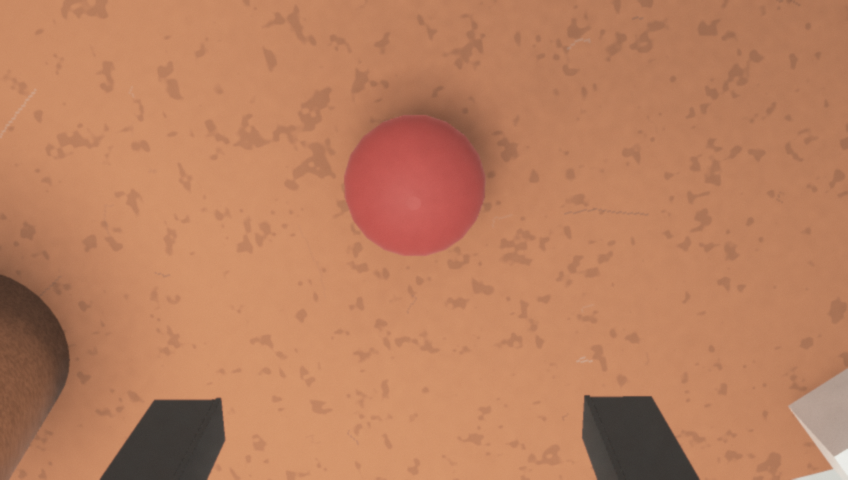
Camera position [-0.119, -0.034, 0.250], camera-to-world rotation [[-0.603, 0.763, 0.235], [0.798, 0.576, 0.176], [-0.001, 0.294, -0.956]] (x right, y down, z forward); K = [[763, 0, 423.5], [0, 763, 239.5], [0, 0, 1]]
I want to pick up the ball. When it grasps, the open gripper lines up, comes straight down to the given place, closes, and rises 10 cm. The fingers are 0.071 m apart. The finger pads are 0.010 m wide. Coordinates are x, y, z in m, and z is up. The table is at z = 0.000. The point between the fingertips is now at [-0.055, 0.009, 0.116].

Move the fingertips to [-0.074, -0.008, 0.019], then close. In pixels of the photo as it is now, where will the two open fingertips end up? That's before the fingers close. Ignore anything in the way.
[290, 183] and [519, 181]

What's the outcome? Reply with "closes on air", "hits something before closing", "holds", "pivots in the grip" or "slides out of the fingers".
holds

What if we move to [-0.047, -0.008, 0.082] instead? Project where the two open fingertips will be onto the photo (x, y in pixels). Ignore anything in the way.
[180, 329] and [477, 327]

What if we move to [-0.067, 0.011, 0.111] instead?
[269, 366] and [624, 363]

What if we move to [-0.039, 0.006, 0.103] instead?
[184, 431] and [511, 429]

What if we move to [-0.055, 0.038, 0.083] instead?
[356, 412] and [645, 410]

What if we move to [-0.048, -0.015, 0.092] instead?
[141, 328] and [458, 326]

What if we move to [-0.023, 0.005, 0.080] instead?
[175, 423] and [458, 421]
